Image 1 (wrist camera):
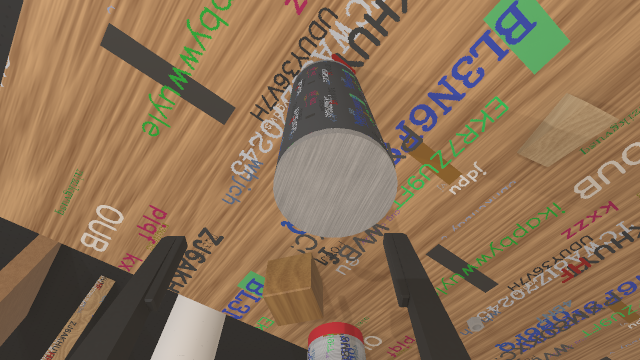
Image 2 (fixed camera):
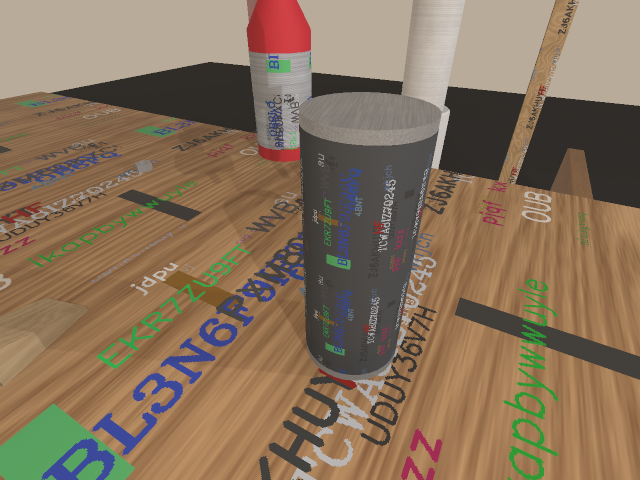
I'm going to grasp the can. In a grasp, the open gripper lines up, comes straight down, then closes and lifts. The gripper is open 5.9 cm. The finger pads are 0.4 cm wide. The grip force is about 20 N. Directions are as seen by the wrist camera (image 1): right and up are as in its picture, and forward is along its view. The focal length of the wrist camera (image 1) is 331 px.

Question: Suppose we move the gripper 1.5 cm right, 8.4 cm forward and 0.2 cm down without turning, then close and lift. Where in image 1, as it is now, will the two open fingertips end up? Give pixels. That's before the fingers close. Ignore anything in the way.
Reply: [274, 216] and [380, 215]

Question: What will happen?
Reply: The fingers miss it, and close on air.

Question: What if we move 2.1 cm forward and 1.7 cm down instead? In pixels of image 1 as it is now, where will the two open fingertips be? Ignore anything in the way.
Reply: [210, 275] and [371, 272]

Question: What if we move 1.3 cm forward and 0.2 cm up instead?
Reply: [201, 226] and [376, 224]

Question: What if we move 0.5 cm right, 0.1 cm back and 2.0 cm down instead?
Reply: [202, 309] and [401, 306]

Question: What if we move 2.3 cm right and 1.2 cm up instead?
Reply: [264, 200] and [460, 197]
